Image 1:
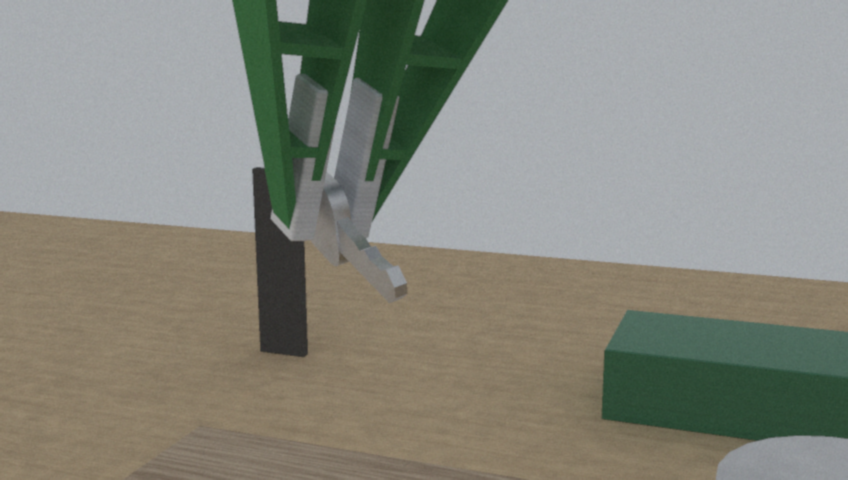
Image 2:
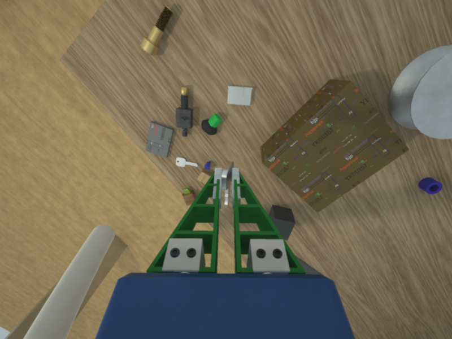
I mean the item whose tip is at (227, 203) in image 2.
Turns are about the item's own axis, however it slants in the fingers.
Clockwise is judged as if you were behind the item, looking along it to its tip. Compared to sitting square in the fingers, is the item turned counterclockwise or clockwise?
Clockwise
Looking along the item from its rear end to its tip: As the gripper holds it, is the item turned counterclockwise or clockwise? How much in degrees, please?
Clockwise, 19 deg
